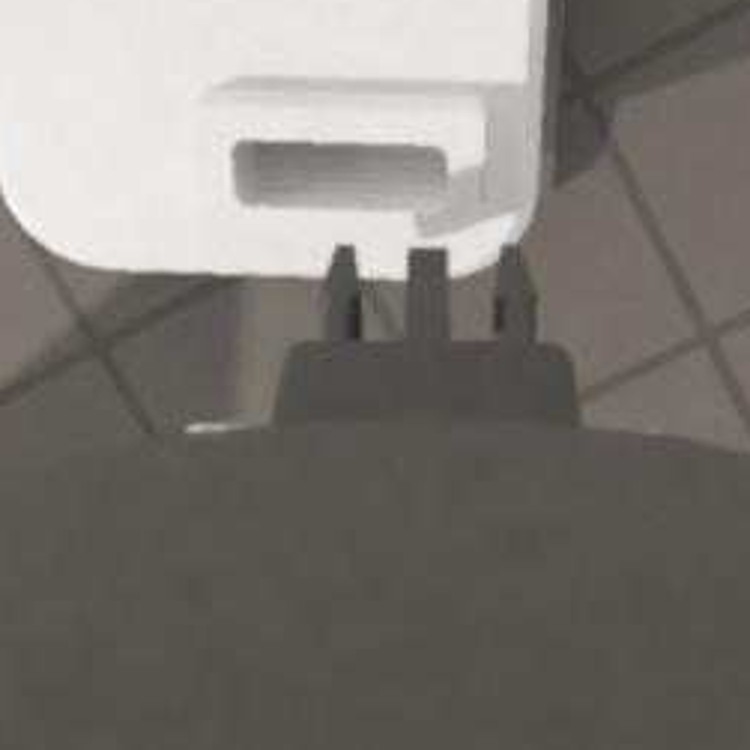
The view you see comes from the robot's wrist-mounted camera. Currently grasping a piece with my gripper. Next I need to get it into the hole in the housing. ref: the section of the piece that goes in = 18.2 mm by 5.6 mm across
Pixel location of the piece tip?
[427, 272]

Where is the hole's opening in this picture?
[339, 176]

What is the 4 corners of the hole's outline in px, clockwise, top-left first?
[229, 138], [447, 145], [447, 214], [234, 207]

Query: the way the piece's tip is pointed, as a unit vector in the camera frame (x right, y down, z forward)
[0.01, -0.49, 0.87]

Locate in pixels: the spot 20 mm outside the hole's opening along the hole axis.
[312, 294]

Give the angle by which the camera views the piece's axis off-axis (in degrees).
26

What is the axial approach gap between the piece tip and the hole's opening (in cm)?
0.62

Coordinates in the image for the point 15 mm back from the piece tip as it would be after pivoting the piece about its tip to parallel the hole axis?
[416, 368]

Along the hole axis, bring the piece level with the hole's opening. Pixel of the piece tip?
[431, 237]

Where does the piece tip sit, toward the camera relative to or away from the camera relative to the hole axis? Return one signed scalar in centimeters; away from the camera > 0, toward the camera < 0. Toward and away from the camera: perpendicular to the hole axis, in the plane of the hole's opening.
0.45

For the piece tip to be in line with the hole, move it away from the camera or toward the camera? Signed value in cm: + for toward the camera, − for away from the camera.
0.45

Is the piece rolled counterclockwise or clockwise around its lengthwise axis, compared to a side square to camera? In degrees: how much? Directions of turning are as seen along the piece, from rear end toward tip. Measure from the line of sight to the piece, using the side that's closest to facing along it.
0°

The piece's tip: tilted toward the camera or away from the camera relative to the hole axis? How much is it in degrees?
6° away

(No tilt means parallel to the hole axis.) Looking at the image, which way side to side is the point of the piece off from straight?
Left

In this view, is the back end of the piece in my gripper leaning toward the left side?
No
